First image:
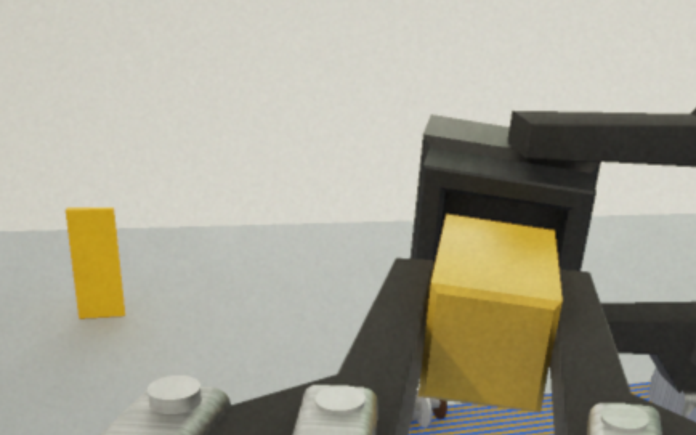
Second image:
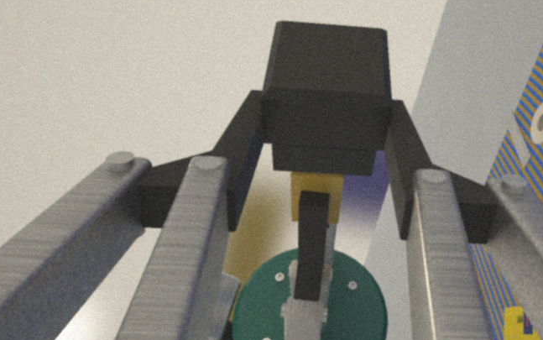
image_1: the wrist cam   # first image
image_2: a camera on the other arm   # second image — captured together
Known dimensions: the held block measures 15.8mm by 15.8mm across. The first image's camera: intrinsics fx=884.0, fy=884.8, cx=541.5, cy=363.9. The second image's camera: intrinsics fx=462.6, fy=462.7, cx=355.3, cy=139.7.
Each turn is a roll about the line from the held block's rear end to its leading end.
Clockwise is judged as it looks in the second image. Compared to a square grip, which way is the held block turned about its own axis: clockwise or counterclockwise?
counterclockwise

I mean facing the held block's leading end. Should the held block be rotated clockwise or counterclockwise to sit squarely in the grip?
clockwise

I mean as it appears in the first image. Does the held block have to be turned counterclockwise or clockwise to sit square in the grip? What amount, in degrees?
counterclockwise, 4°
